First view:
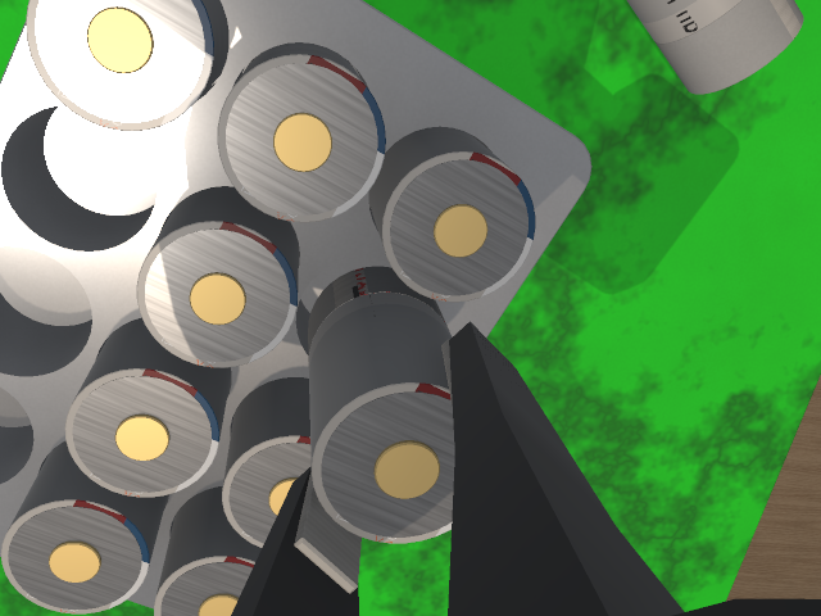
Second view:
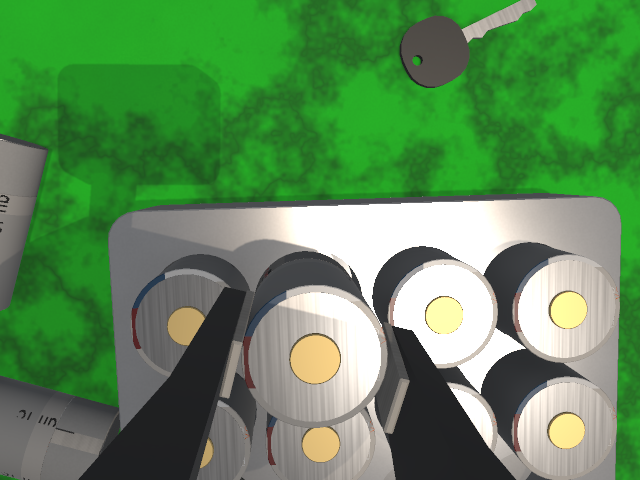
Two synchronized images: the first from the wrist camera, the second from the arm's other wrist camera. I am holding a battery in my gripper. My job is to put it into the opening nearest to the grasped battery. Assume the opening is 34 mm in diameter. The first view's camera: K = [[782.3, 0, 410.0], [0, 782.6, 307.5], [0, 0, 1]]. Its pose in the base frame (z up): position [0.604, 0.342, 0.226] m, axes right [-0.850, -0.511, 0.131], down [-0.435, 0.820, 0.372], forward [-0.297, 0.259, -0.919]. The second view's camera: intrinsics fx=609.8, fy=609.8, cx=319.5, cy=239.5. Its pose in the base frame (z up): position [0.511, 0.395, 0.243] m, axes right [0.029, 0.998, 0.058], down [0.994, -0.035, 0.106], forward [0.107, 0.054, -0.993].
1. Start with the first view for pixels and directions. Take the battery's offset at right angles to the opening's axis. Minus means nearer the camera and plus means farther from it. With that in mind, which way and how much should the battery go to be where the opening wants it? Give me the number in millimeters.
+1 mm
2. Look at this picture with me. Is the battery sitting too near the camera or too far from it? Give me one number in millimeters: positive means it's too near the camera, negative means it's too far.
+1 mm
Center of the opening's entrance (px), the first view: [362, 320]
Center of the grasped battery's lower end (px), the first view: [375, 329]
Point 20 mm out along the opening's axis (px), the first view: [368, 353]
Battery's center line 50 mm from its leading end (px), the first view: [399, 435]
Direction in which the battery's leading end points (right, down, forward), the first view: [-0.13, -0.37, 0.92]
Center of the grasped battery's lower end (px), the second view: [305, 301]
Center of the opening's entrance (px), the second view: [312, 299]
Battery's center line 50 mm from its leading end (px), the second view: [312, 344]
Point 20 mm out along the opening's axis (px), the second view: [315, 313]
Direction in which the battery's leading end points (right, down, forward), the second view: [-0.06, -0.11, 0.99]
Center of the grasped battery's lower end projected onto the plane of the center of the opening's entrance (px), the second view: [304, 296]
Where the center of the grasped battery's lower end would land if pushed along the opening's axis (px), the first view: [372, 314]
